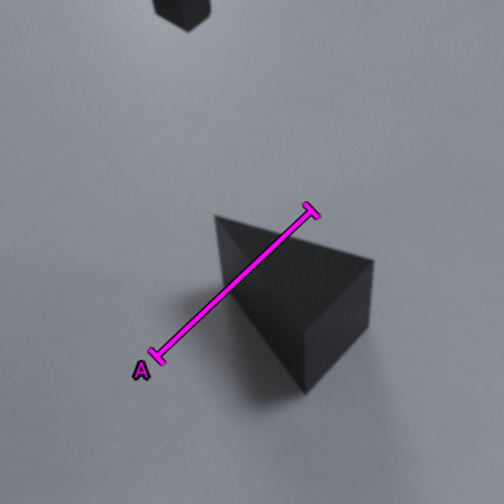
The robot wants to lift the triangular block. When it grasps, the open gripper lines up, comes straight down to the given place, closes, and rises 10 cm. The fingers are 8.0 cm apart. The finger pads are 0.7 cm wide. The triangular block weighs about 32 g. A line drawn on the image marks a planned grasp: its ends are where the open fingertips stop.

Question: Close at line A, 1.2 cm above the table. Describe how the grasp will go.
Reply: It's held firmly, and lifts cleanly.
